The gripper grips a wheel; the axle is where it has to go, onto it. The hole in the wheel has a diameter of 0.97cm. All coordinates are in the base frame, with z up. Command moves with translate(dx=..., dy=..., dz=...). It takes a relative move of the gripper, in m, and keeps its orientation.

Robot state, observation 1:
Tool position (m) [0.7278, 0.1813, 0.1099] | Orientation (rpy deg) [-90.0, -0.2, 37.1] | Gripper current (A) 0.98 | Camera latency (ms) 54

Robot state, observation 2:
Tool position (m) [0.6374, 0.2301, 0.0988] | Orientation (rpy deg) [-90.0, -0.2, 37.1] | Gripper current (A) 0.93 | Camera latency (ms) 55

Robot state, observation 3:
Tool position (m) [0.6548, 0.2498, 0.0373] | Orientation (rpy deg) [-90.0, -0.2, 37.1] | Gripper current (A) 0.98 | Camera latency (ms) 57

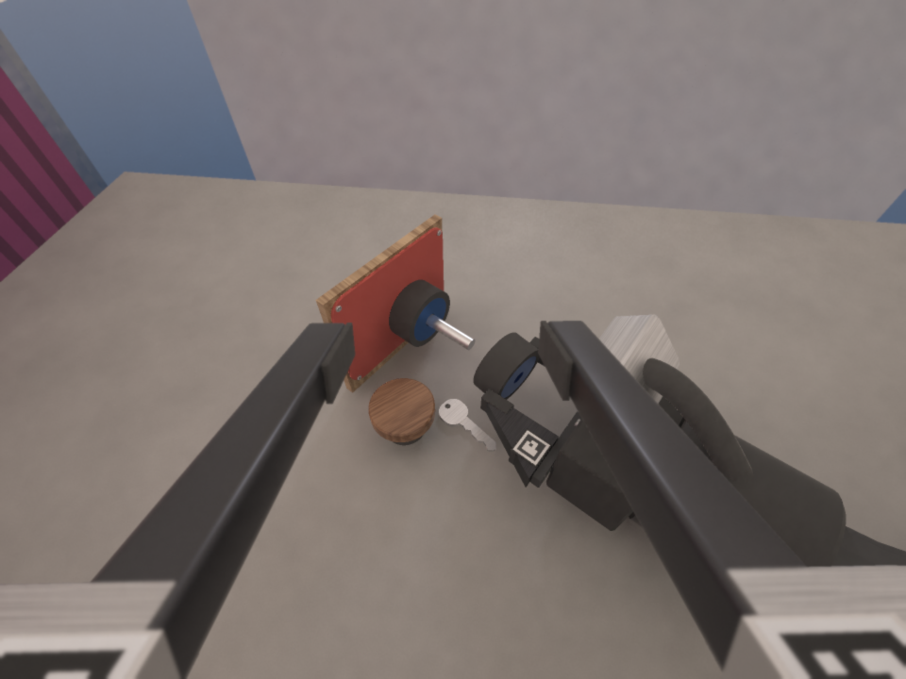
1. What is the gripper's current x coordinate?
0.6548 m
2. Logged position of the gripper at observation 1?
[0.7278, 0.1813, 0.1099]
